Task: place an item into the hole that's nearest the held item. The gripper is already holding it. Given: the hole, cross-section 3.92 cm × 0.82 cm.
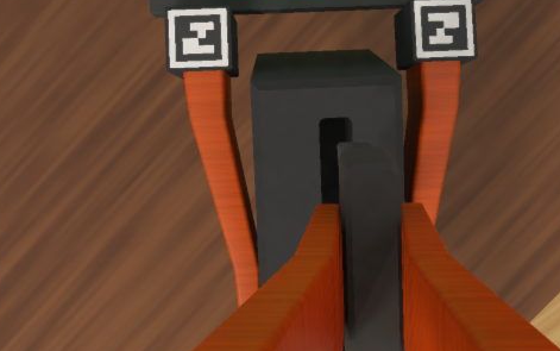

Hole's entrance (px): [337, 195]
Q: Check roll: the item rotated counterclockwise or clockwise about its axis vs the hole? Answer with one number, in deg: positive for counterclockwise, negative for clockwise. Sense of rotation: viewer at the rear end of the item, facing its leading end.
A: 0
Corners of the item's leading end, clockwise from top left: [337, 142], [368, 141], [372, 290], [342, 292]
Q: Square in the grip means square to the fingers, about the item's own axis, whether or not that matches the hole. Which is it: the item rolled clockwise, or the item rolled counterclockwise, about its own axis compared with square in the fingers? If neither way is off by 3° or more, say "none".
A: none
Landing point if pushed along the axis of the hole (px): [346, 190]
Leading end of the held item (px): [355, 217]
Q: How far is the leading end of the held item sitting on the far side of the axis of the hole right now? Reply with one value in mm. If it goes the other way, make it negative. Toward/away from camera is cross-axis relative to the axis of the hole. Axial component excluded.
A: -0.6
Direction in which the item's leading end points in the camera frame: [-0.04, -0.12, 0.99]
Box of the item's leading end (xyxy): [337, 141, 372, 292]
